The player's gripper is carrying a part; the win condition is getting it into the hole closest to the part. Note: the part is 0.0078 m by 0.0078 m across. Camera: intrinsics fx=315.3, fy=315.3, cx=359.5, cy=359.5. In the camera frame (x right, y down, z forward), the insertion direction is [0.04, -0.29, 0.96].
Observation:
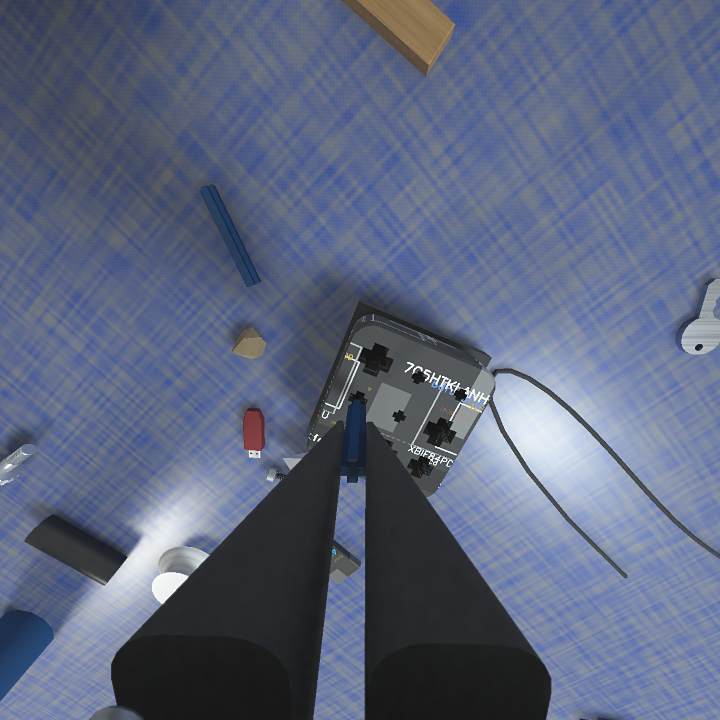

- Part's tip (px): (357, 407)
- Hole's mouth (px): (357, 400)
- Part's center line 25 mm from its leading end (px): (355, 432)
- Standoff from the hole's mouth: 9 mm
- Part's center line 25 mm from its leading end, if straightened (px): (353, 436)
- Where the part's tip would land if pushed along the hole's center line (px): (358, 399)
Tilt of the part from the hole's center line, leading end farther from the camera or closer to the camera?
Farther
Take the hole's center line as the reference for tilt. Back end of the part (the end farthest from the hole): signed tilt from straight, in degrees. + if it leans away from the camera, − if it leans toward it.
-4°
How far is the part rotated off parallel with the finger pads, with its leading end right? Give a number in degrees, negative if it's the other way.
0
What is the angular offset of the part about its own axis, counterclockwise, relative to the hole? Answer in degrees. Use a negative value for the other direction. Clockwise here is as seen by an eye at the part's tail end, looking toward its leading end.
22
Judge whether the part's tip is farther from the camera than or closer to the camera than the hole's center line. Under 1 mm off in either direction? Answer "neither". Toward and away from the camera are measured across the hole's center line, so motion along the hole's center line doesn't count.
neither
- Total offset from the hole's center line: 0 mm
